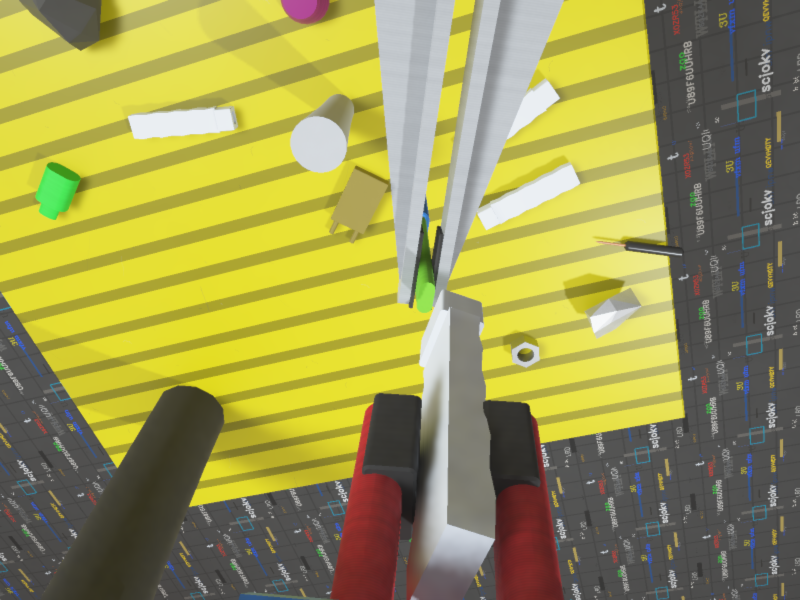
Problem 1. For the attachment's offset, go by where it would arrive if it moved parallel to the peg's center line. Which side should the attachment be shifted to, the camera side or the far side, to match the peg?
The camera side, 2 mm.
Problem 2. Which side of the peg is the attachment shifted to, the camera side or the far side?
The far side, 2 mm.
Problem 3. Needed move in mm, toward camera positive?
2 mm
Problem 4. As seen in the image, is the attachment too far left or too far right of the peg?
Too far right
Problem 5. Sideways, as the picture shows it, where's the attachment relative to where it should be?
Too far right
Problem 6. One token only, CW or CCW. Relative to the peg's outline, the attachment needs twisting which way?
CCW
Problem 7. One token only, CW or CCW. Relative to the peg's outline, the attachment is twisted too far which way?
CW
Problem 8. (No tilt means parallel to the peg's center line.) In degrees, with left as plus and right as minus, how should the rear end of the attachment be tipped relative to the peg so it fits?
-4°
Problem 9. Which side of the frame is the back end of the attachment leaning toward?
Left
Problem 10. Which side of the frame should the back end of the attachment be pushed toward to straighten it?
Right
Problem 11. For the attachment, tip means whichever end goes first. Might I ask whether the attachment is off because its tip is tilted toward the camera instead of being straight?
No
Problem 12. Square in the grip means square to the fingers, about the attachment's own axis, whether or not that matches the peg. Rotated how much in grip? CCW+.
-17°
